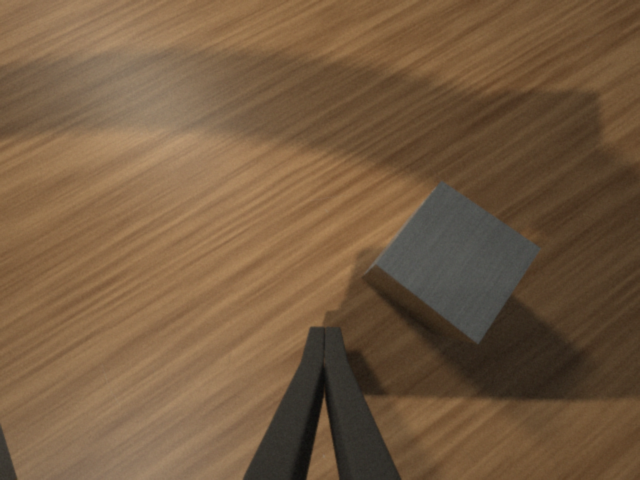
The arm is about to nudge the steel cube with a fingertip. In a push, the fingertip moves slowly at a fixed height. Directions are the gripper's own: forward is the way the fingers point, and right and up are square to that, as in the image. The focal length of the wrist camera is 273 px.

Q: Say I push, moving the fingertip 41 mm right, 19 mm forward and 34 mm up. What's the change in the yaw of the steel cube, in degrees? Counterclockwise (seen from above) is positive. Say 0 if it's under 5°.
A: -26

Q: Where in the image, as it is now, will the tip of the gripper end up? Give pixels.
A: (403, 267)
